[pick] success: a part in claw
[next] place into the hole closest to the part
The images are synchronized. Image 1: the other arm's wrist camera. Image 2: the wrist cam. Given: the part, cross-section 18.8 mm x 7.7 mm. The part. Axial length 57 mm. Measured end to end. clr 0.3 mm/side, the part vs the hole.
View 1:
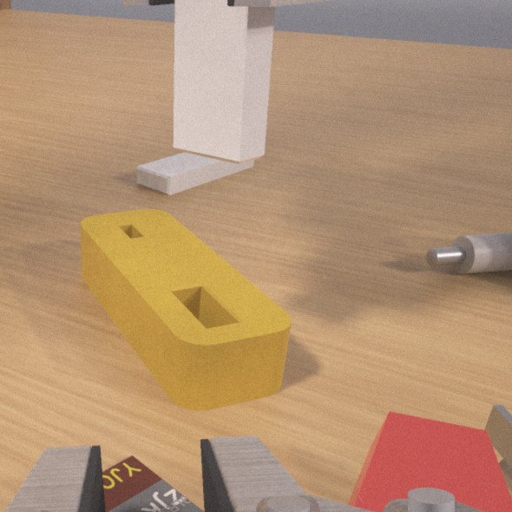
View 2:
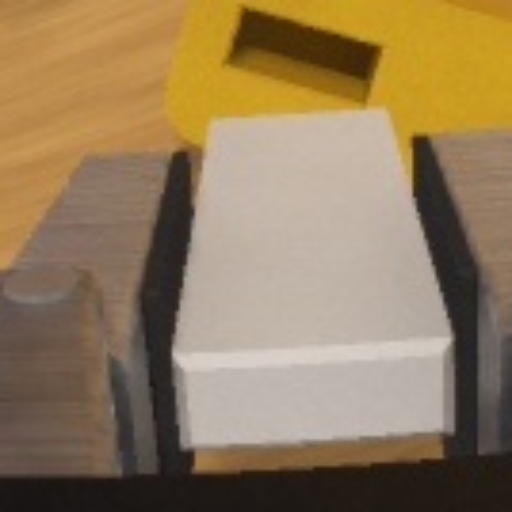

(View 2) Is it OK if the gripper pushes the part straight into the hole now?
Not yet. Swing the part's rear end 4° left, pivoting on its tip. Roll it 20° clockwise, as seen from its rear end. Move the part 1.2 mm left and 1.1 mm up in the image. Then slide it straight in.
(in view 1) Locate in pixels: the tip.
[217, 154]
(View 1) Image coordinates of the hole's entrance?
[204, 304]
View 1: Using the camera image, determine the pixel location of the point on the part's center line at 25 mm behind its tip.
[222, 26]
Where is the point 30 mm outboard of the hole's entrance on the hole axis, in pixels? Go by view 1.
[215, 181]
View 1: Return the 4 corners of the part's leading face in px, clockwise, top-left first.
[178, 151], [197, 146], [258, 158], [238, 164]
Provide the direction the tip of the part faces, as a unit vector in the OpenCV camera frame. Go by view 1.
[0.04, 0.88, 0.47]
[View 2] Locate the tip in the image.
[300, 145]
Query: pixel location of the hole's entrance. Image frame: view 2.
[304, 57]
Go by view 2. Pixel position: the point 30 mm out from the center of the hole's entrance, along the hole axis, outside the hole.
[292, 121]
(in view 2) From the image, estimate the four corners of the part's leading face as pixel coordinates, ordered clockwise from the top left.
[218, 124], [378, 113], [380, 165], [222, 176]
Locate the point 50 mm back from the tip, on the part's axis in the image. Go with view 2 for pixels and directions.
[312, 355]
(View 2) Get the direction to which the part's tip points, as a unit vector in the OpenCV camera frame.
[0.05, -0.15, 0.99]
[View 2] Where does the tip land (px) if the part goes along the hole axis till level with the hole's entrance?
[313, 65]
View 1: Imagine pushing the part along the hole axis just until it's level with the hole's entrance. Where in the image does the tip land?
[204, 301]
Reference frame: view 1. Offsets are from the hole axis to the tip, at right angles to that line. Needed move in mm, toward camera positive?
1.6 mm
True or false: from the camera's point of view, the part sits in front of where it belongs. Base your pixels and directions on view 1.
False
